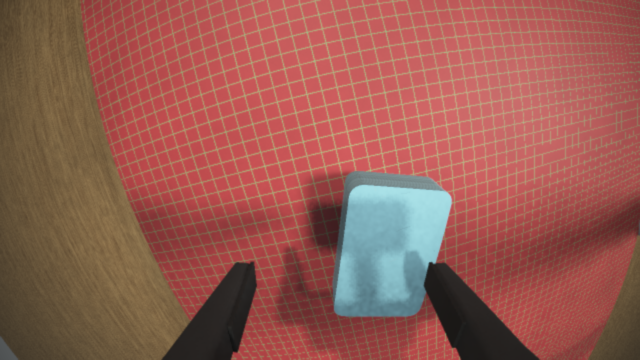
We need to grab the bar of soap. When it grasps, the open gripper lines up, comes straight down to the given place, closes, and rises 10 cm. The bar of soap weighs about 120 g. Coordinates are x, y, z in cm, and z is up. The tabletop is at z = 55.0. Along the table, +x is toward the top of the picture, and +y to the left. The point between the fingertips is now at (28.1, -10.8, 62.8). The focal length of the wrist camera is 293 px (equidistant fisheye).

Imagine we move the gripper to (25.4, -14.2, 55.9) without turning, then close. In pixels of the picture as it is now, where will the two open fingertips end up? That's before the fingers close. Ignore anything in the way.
(333, 246) and (434, 244)

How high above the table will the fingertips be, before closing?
0.9 cm

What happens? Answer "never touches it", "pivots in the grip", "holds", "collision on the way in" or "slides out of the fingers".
holds
